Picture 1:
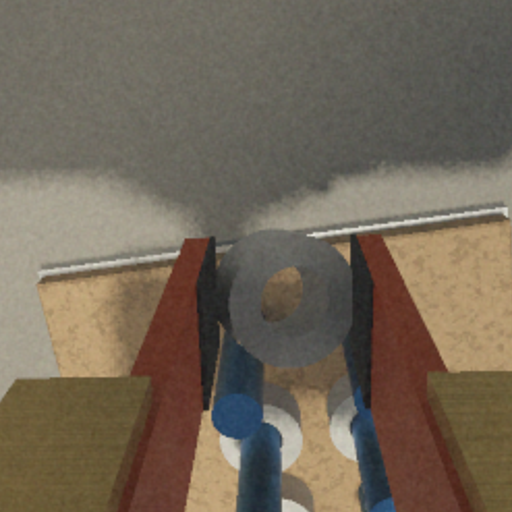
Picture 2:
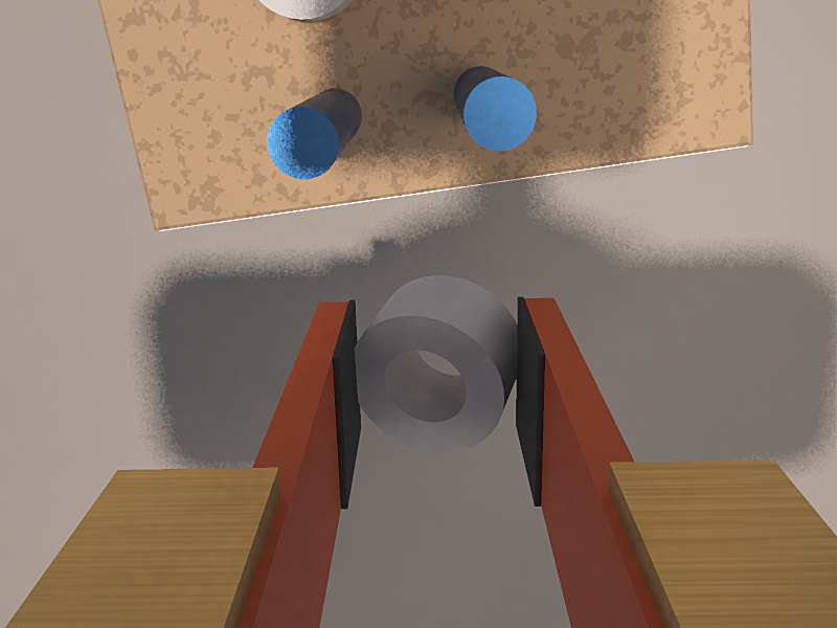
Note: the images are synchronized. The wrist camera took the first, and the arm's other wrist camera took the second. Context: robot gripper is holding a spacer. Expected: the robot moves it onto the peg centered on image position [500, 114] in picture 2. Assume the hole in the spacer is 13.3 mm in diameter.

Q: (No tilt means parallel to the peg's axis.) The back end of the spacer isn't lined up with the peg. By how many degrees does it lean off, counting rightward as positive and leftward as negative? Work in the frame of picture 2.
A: -18°
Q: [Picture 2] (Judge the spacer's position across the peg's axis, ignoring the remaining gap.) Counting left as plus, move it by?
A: -8.2 mm
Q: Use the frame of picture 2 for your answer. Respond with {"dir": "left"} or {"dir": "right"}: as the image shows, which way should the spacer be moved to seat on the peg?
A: {"dir": "right"}
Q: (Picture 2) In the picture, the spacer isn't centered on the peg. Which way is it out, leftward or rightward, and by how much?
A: Leftward, 8.2 mm
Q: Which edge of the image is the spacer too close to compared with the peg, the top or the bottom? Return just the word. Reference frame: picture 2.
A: bottom
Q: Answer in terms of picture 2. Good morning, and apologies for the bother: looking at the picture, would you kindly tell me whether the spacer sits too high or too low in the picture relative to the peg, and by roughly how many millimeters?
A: Too low, by 36.5 mm
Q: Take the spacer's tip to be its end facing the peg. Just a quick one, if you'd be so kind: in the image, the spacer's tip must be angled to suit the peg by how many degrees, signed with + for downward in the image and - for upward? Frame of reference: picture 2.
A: +11°
